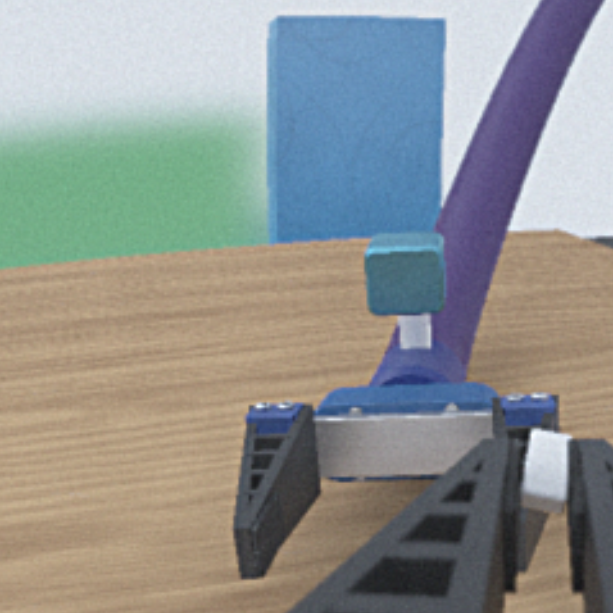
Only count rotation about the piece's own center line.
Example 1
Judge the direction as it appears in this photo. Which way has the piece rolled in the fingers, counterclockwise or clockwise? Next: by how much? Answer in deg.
11 degrees clockwise
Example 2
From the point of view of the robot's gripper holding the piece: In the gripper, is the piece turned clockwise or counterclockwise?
clockwise
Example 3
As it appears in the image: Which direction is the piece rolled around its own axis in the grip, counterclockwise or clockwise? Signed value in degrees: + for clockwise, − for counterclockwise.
11
